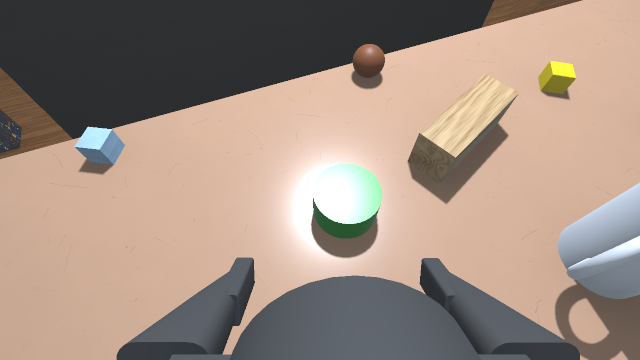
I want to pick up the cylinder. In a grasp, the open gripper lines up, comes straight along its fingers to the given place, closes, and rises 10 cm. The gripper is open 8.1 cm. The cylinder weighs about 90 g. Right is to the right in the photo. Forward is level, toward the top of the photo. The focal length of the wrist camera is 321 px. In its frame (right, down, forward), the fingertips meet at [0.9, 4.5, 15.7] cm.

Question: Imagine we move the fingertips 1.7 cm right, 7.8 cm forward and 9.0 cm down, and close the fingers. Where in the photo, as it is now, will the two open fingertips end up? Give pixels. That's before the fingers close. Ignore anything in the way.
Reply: [301, 210] and [396, 210]

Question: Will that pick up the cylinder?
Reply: No.

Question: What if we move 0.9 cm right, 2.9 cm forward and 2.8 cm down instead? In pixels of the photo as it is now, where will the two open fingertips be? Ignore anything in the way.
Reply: [281, 236] and [414, 236]

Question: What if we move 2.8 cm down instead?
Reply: [262, 285] and [406, 285]
